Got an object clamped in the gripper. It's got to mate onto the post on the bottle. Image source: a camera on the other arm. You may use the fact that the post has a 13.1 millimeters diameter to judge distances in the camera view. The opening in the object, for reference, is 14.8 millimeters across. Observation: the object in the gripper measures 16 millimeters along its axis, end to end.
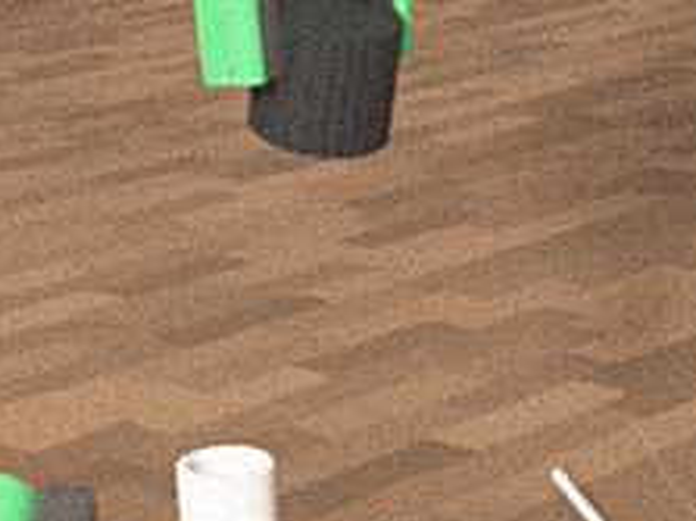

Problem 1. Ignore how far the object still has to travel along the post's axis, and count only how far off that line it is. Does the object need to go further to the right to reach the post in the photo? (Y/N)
N

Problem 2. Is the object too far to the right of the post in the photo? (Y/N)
Y

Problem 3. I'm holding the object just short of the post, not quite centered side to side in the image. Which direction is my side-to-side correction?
Leftward.

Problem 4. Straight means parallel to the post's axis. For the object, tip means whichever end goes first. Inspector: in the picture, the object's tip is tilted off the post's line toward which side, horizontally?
Left

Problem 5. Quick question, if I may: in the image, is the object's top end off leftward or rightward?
It is off 8.1° rightward.

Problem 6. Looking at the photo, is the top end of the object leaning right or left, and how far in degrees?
Right, 8.1°

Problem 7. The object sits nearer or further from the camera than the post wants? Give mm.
Further, 11 mm.

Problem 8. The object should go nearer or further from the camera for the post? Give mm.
Nearer, 11 mm.

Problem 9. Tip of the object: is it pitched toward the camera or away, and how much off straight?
Away, 12.0°

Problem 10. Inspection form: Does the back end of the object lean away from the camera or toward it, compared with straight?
The back end leans 12.0° toward the camera.
